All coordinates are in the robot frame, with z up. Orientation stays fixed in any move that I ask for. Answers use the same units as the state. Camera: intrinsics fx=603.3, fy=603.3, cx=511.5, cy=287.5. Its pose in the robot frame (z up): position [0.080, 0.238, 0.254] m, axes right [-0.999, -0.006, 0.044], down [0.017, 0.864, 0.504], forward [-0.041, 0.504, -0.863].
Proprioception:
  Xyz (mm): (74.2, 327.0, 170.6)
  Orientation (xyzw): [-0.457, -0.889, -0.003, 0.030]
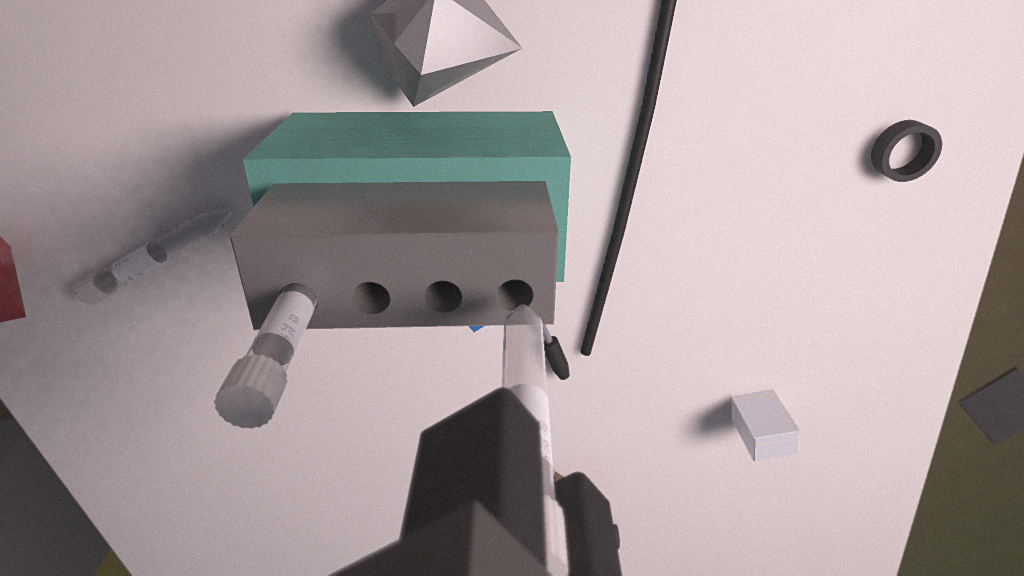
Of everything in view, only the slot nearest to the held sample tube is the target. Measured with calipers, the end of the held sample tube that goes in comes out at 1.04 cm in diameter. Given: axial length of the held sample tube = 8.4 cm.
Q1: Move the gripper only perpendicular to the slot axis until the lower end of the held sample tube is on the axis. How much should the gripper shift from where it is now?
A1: (1.8, 1.3, 0.0)
